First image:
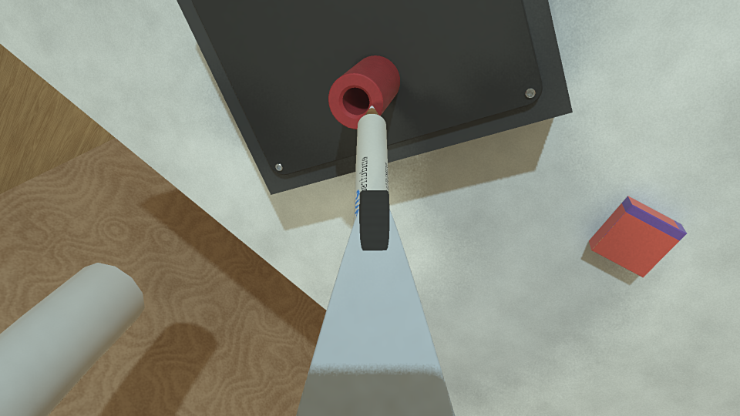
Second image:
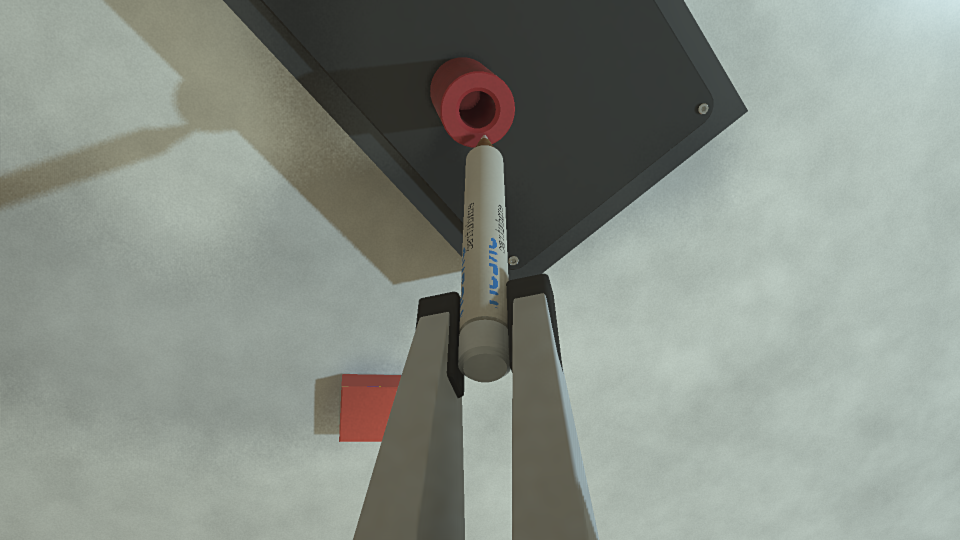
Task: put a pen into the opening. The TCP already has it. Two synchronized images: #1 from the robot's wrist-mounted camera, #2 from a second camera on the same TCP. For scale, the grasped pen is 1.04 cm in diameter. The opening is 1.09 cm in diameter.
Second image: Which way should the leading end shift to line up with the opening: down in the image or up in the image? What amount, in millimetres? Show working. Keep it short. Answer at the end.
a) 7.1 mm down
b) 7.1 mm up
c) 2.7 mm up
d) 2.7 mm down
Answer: Leading end at [484, 136], opening at [478, 110]
Gap along the axis ≈ 2.4 mm
Pushed straight in, it lands at [483, 134]
Its miss has a component of 24.3 px down in the image
Scale that way ≈ 3.4 px/mm
Offset = 24.3 / 3.4 = 7.1 mm
=> b
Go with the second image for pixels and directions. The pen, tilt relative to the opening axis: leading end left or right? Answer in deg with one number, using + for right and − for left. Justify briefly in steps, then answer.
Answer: Leading end at [484, 136]
50 mm back along its center line: [484, 242]
If it were straight, that would be at [519, 186]
The difference has a component of 31.8 px left
At about 4.28 px/mm, that's 31.8 / 4.28 = 7.4 mm
Its rear end leans asin(7.4 / 50) = 9° that way, so its leading end points right
=> 9
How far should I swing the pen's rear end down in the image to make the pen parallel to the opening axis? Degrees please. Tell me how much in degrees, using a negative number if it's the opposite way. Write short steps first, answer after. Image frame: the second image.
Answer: Leading end at [484, 136]
50 mm back along its center line: [484, 242]
If it were straight, that would be at [519, 186]
The difference has a component of 58.1 px down in the image
At about 4.11 px/mm, that's 58.1 / 4.11 = 14.1 mm
Its rear end leans asin(14.1 / 50) = 16° that way, so its leading end points up in the image
=> -16
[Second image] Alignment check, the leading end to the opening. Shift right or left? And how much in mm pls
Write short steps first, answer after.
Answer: Leading end at [484, 136], opening at [478, 110]
Gap along the axis ≈ 2.4 mm
Pushed straight in, it lands at [483, 134]
Its miss has a component of 5.1 px right
Scale that way ≈ 3.35 px/mm
Offset = 5.1 / 3.35 = 1.5 mm
=> 1.5 mm left
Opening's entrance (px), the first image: [355, 102]
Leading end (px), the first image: [371, 106]
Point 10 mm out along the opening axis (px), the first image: [348, 109]
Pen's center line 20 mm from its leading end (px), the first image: [371, 135]
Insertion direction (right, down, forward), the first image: [0.23, -0.45, 0.86]
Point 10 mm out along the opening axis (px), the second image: [483, 117]
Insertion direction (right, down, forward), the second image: [-0.15, -0.41, 0.90]
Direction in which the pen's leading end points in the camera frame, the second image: [0.00, -0.65, 0.76]
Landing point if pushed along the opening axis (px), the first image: [373, 105]
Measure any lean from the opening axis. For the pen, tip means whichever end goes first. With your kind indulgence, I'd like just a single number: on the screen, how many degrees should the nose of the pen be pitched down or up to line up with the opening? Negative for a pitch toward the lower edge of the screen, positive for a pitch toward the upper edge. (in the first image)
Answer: -13°
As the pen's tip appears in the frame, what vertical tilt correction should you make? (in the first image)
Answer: Tip tilted down
